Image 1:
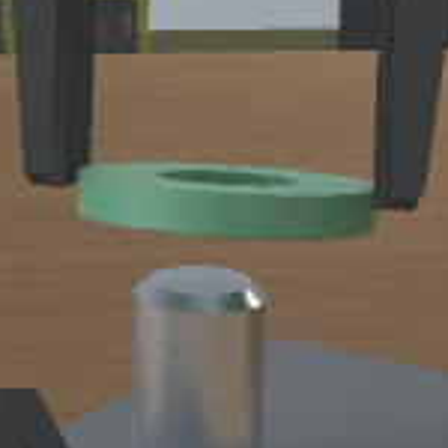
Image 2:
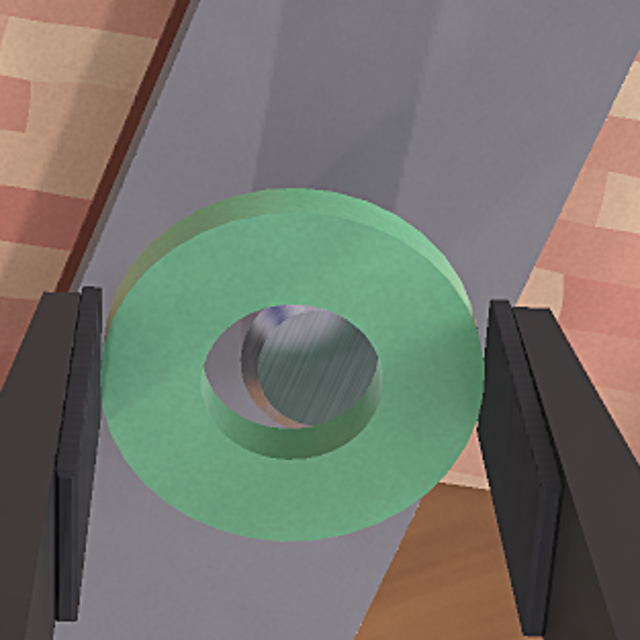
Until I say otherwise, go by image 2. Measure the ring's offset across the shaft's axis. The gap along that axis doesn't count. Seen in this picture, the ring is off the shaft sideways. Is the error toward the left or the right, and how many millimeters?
Toward the left, 3.3 mm
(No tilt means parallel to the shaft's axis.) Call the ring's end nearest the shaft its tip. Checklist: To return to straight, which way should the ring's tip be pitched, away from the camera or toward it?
The tip should be pitched 8° away from the camera.
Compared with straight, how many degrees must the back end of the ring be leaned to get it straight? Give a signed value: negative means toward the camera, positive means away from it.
-8°
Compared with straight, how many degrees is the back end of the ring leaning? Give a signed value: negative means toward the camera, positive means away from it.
+8°
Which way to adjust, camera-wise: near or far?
Far.
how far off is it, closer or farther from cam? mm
closer, 7.0 mm
